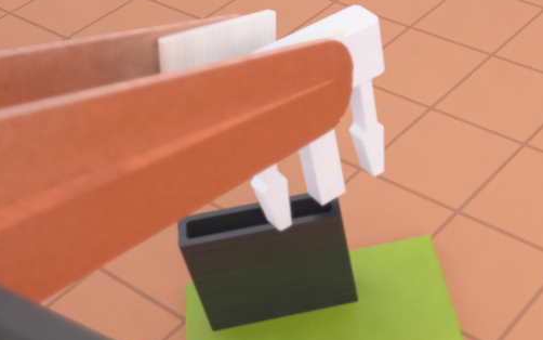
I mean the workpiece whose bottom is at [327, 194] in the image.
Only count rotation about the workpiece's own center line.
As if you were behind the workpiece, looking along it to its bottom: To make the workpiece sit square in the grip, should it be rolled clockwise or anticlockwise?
Anticlockwise

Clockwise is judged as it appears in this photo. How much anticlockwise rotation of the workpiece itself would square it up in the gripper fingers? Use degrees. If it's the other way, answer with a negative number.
20
